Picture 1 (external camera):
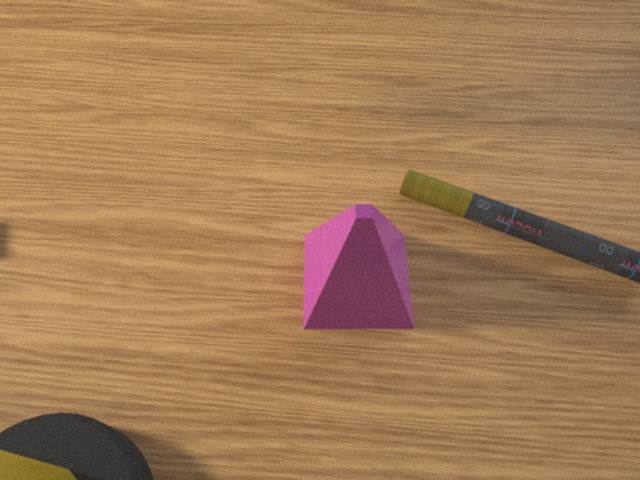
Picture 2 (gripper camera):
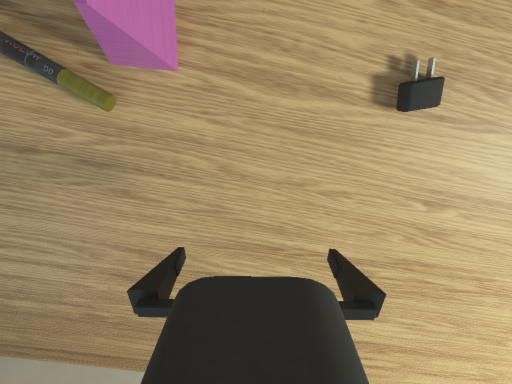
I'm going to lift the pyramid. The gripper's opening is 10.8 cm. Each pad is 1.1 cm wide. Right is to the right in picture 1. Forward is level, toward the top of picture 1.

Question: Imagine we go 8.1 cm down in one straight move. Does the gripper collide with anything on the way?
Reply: No
